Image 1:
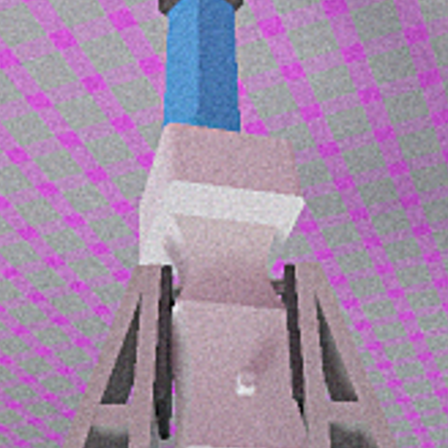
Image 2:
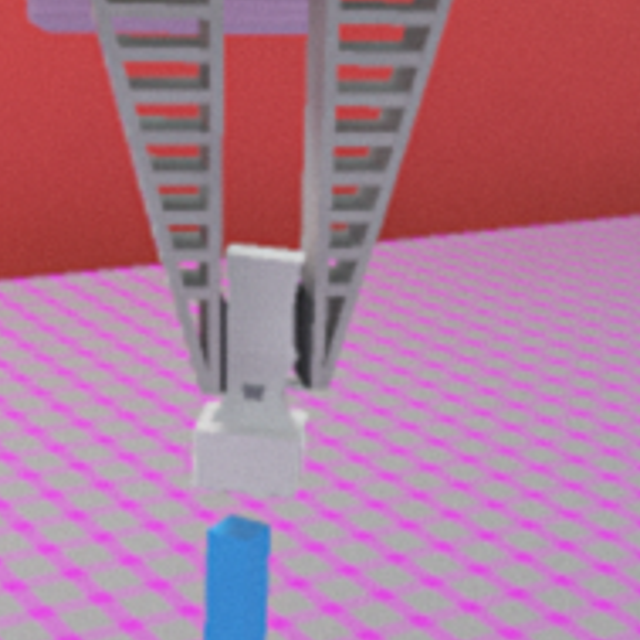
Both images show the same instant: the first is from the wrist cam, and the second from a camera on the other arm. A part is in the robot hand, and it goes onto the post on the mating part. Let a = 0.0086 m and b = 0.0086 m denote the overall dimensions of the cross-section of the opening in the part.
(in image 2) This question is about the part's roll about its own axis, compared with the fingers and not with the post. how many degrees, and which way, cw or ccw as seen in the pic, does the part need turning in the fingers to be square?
16° ccw
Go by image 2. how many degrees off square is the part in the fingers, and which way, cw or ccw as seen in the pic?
16° cw
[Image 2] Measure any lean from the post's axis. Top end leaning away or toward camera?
away
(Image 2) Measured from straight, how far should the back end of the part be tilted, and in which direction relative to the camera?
4°, toward the camera
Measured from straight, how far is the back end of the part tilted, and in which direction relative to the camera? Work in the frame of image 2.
4°, away from the camera
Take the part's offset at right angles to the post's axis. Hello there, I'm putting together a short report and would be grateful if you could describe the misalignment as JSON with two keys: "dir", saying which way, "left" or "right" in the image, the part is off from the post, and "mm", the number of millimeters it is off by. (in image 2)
{"dir": "right", "mm": 1}
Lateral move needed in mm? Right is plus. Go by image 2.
-1 mm
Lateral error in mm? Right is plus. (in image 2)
1 mm
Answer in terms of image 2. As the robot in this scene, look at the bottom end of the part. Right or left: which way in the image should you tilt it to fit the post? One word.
right
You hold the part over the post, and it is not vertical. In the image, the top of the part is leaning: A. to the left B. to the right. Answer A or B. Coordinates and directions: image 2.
B
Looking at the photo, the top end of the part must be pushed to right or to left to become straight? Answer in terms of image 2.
left
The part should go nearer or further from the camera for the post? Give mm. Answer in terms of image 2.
Nearer, 2 mm.
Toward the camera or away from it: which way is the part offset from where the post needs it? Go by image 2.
Away
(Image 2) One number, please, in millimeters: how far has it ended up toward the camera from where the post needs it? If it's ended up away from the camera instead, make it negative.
-2 mm
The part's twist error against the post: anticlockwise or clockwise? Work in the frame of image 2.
The twist error is anticlockwise.
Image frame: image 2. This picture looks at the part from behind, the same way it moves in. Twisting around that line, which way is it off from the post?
Counterclockwise.
